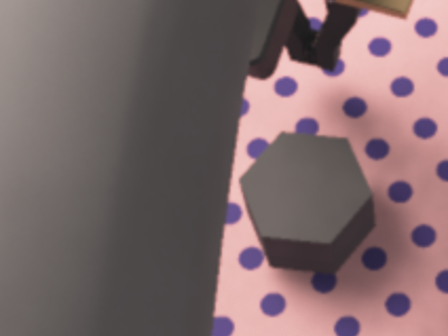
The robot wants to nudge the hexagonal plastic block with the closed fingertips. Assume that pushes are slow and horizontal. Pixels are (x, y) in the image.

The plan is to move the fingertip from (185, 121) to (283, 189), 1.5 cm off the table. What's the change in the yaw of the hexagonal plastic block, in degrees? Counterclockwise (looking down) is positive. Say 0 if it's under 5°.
0
